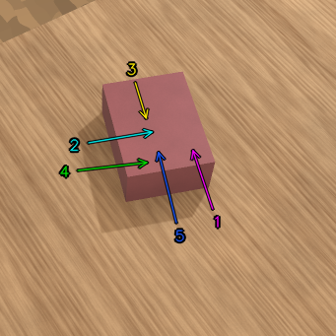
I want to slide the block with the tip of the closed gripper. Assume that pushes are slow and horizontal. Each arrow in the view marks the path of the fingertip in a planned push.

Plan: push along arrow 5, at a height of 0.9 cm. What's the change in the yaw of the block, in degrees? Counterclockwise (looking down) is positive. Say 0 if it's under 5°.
0
